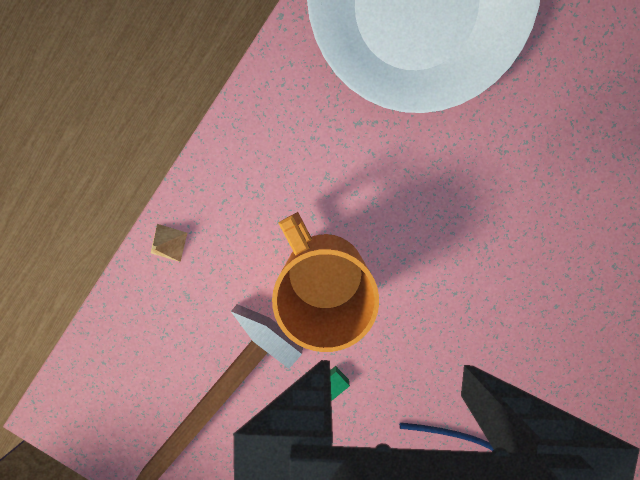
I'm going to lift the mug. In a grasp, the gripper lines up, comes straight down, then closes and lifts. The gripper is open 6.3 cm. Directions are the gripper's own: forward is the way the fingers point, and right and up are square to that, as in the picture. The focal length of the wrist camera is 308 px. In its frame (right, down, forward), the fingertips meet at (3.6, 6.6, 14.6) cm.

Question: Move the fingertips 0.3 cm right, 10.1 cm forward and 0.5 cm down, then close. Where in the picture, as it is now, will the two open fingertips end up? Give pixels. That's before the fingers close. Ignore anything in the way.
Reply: (331, 308) and (409, 311)

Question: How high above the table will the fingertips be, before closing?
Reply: 6.2 cm

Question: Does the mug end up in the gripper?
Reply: Yes.

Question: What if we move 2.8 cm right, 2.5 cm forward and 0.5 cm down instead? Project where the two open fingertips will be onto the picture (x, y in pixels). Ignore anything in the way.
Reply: (379, 359) and (492, 363)
